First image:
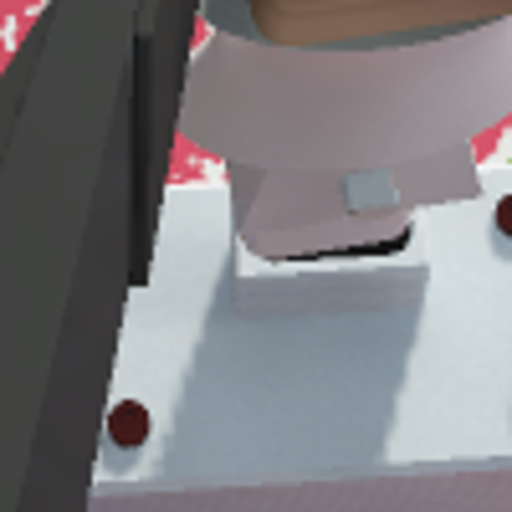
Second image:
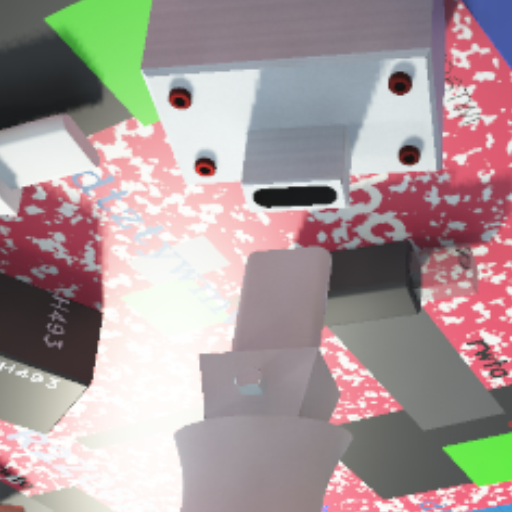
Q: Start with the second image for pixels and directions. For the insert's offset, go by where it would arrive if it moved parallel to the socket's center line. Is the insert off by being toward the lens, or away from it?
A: Toward the lens, 5 mm.
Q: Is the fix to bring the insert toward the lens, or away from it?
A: Away from the lens, 5 mm.
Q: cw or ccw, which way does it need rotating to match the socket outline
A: cw
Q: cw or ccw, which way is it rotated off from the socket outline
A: ccw
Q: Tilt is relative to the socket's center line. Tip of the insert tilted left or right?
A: Right
